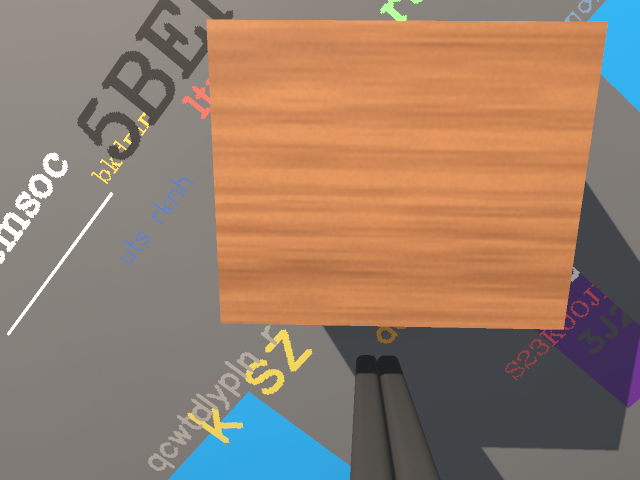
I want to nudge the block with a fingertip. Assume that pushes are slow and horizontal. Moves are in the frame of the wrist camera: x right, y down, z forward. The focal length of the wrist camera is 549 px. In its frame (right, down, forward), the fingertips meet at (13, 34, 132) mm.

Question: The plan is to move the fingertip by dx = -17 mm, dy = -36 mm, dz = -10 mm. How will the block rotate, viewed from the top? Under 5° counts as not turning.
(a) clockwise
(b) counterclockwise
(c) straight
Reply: a

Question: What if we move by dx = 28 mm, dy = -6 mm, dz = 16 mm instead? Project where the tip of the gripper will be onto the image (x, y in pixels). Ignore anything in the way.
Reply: (475, 344)

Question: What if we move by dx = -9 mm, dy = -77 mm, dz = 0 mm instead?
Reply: (337, 60)

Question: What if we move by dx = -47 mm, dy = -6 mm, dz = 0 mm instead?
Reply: (181, 357)
